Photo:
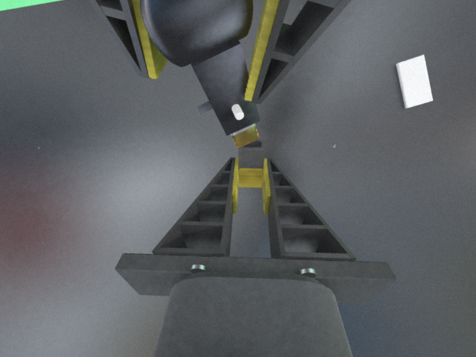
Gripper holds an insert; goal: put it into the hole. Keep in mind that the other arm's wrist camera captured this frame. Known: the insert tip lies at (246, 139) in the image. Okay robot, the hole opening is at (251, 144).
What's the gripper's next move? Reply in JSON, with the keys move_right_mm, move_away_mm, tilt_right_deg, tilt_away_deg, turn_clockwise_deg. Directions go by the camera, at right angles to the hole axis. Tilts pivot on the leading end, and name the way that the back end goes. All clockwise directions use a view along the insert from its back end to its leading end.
{"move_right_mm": 2.5, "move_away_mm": 15.8, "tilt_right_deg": 14, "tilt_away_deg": 16, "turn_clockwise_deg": 18}

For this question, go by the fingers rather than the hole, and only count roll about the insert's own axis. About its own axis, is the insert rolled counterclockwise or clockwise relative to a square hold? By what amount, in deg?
26° counterclockwise

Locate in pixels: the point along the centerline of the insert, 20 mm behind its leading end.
(233, 103)

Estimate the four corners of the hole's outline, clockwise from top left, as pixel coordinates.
(242, 140), (261, 141), (261, 147), (241, 146)

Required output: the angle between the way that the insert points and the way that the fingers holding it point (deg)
26

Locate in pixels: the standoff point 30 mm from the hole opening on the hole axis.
(254, 86)

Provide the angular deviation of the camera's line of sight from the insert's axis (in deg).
41

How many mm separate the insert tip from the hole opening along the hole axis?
13.7 mm

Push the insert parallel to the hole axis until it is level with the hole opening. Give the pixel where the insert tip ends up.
(246, 163)

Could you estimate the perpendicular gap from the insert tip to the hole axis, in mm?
16.0
